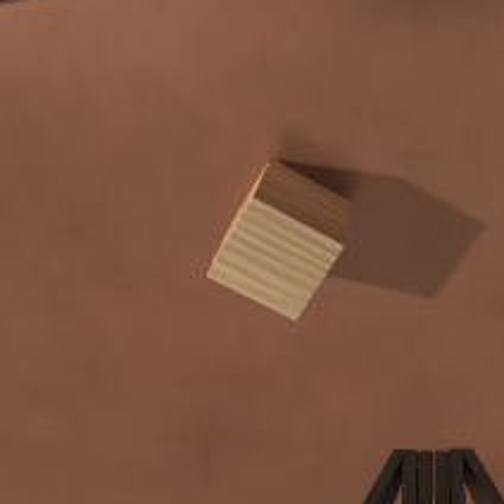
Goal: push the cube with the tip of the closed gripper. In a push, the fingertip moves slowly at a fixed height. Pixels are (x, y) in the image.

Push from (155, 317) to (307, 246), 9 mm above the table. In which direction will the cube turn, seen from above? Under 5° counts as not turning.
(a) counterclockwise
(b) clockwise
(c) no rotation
a
